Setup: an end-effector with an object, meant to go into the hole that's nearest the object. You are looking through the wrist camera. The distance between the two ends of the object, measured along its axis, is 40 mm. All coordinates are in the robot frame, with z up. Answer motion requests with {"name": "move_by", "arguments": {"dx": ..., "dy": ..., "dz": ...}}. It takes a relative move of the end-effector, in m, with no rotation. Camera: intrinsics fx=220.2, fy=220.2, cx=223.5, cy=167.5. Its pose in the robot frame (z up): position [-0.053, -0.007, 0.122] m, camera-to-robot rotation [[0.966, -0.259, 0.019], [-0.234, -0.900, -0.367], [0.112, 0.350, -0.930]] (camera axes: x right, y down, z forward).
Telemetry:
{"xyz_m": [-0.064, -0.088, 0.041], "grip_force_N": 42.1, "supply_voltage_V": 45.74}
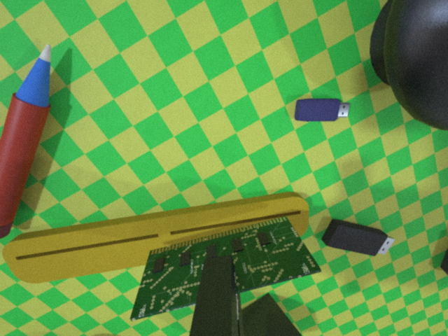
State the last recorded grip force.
42.1 N
